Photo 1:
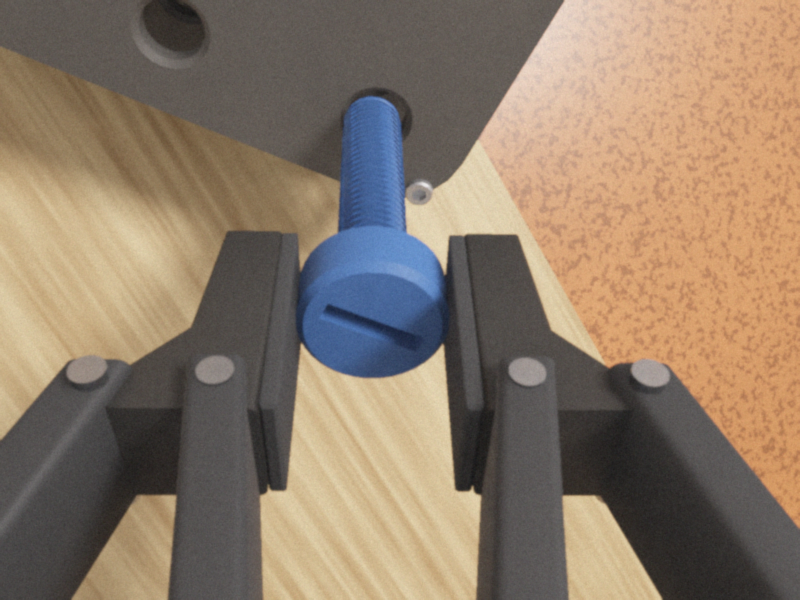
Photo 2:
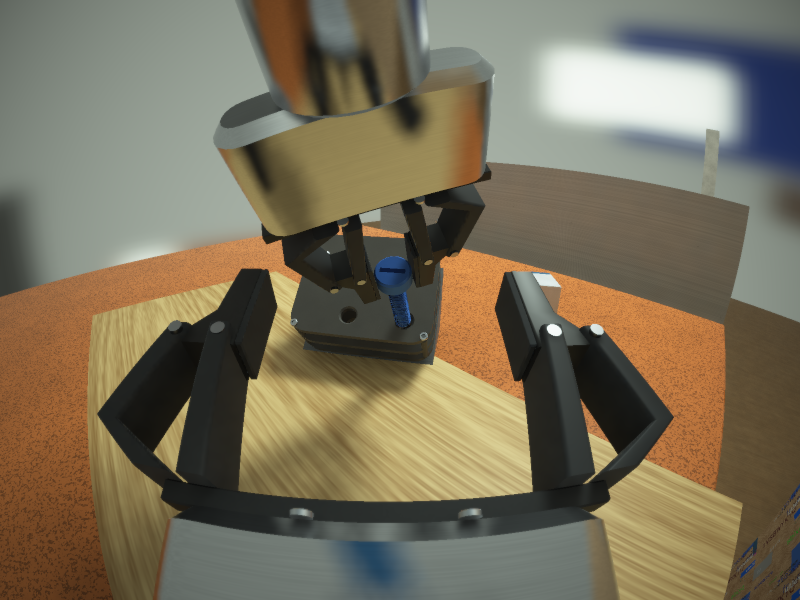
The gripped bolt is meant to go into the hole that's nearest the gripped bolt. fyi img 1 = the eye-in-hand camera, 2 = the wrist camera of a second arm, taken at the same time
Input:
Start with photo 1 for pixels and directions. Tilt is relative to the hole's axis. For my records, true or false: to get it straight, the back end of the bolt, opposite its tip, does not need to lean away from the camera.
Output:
False
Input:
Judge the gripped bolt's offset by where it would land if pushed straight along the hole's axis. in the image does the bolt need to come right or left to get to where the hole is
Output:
right
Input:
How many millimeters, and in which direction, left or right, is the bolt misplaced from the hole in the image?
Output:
0.9 mm, left
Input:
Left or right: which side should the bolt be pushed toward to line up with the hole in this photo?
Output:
right
